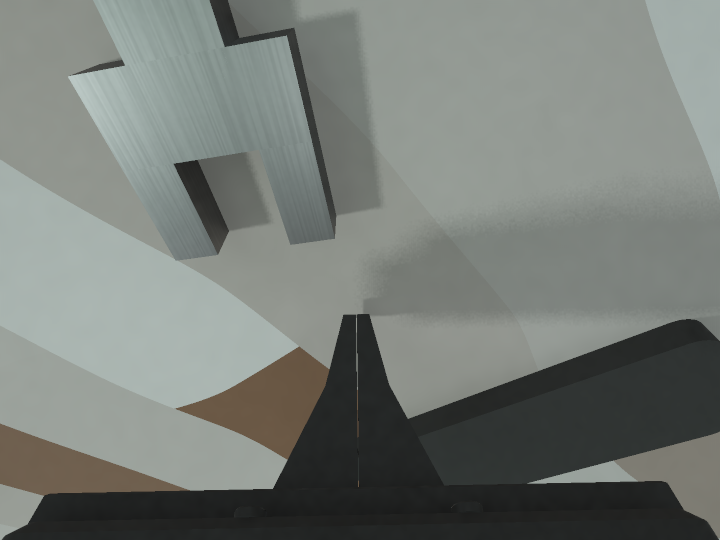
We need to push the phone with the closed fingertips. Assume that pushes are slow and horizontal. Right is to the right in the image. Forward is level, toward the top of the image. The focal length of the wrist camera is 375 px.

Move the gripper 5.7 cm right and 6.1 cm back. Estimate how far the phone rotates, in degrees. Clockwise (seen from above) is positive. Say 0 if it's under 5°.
0
